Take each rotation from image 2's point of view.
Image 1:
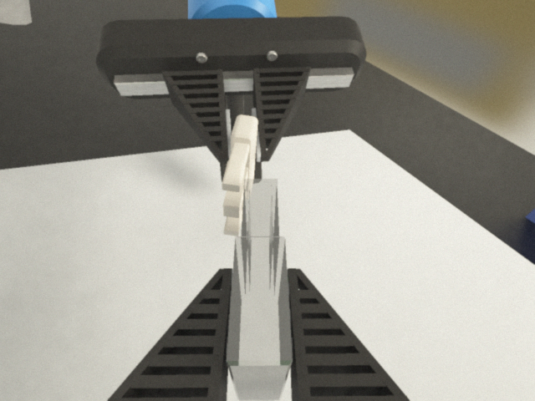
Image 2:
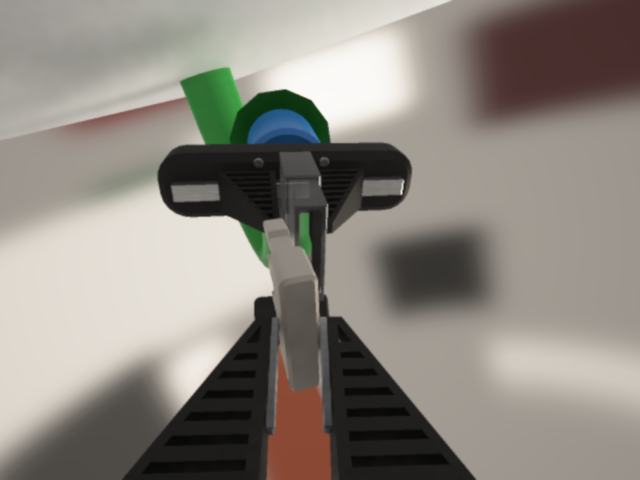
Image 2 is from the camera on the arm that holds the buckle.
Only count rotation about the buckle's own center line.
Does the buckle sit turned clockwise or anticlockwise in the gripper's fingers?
Anticlockwise
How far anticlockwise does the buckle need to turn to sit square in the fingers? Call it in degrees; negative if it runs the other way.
-4
